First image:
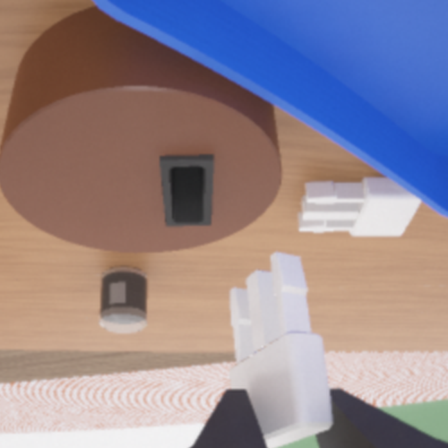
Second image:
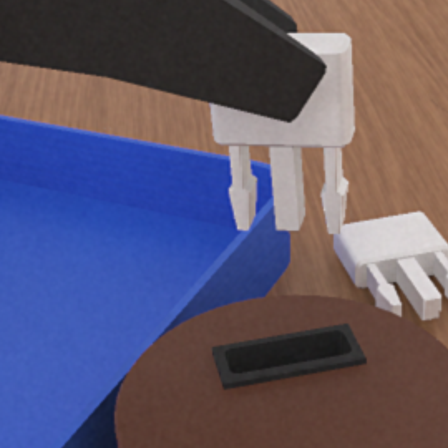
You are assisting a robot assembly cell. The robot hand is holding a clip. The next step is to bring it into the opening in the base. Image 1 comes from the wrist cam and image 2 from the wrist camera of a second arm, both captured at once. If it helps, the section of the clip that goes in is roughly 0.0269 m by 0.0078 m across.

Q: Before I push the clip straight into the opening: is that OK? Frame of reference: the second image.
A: No. Tilt the clip's tail end 2.4° right, pivoting on its leading end. Roll it 26.0° counterclockwise, as seen from its tail end. Move the clip 1.6 mm left and 20.9 mm toward the camera. Then push it straight in.
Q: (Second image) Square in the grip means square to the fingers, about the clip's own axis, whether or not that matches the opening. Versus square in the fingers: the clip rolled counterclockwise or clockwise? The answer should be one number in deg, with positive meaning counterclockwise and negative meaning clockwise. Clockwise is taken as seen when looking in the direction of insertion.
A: -25.9
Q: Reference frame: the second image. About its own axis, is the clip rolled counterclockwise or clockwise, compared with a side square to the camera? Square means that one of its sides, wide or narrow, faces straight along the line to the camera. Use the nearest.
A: clockwise
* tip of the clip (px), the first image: (263, 275)
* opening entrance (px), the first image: (187, 196)
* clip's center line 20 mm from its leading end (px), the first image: (271, 344)
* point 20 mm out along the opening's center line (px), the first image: (189, 261)
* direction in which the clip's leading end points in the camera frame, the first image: [-0.06, -0.92, 0.38]
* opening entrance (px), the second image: (288, 351)
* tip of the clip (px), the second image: (291, 223)
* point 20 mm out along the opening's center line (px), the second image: (285, 278)
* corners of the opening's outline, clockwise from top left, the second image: (223, 350), (341, 329), (353, 352), (231, 374)
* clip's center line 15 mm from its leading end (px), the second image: (286, 166)
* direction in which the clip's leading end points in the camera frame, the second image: [0.09, 0.85, 0.51]
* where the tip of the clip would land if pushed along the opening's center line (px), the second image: (293, 298)
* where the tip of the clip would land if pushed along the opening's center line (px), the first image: (257, 208)
